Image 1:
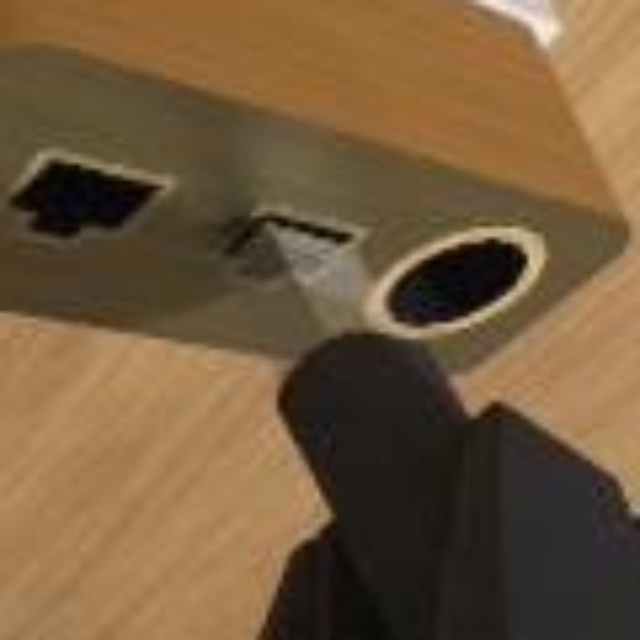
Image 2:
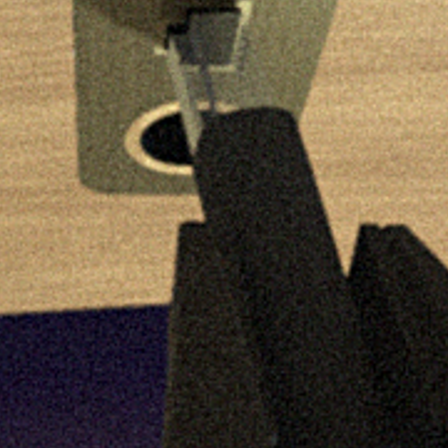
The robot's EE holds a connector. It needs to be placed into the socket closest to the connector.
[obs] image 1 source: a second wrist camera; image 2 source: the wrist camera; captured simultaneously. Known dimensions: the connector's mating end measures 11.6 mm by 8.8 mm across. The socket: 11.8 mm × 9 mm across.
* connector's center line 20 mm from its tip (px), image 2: [252, 178]
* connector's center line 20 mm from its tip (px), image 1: [376, 417]
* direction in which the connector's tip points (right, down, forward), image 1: [-0.43, -0.71, 0.56]
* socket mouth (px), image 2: [209, 37]
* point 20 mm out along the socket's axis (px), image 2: [223, 172]
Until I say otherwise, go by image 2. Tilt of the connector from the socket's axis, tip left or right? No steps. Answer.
left
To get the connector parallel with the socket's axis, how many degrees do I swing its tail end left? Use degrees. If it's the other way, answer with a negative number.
+8.7
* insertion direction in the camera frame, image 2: [0.00, -0.92, 0.39]
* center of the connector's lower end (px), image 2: [211, 42]
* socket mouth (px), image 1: [289, 244]
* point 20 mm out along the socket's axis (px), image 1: [356, 423]
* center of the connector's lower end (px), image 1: [287, 256]
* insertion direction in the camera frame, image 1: [-0.33, -0.80, 0.49]
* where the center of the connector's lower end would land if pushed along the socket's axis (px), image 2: [210, 31]
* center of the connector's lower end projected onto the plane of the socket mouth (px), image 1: [282, 242]
